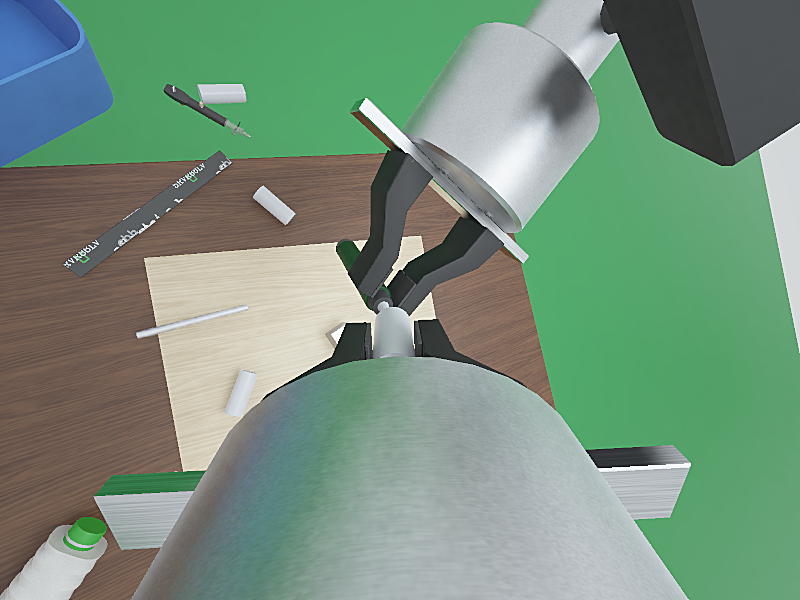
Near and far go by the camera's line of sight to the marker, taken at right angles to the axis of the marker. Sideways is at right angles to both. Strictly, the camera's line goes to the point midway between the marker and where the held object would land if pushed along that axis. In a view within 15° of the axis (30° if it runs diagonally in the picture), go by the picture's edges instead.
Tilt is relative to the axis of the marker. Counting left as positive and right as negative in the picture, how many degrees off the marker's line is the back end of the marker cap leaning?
12.7°
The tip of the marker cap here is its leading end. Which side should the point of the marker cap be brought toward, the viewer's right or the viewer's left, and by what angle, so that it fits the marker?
The viewer's left, 12.7°
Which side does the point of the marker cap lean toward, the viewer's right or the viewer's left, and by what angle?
The viewer's right, 12.7°
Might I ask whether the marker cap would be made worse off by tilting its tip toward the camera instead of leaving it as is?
No
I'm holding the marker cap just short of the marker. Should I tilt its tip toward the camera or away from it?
Toward the camera.
